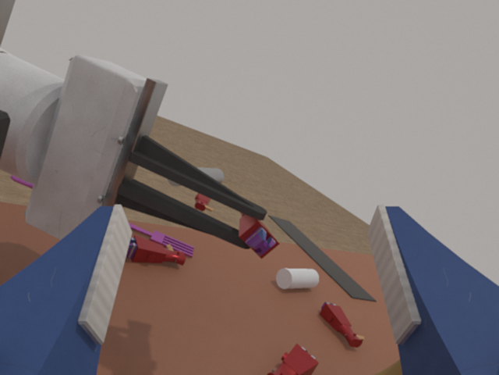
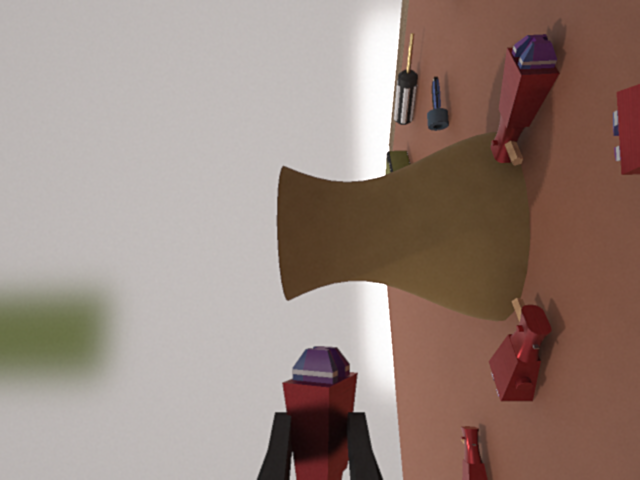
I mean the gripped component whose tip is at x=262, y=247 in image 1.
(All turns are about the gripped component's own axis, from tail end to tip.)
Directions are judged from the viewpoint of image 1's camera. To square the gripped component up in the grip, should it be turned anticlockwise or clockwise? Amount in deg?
26° anticlockwise

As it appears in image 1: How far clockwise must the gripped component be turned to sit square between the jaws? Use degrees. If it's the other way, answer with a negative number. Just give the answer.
-26
